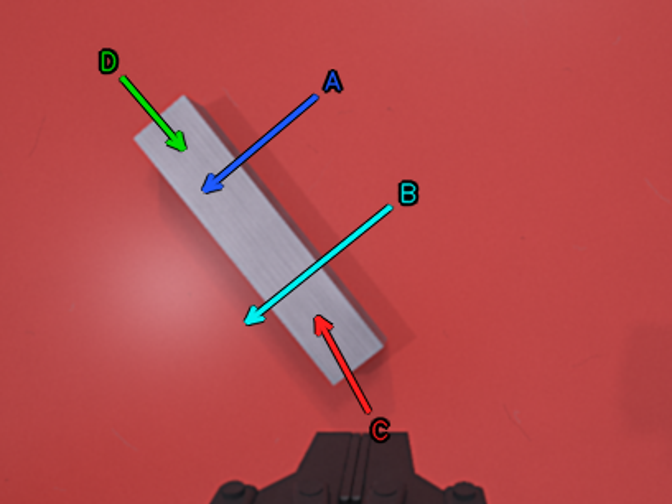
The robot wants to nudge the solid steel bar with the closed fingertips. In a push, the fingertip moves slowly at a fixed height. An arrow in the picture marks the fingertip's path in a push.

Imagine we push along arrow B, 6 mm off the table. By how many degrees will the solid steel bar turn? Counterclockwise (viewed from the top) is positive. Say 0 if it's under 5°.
-56
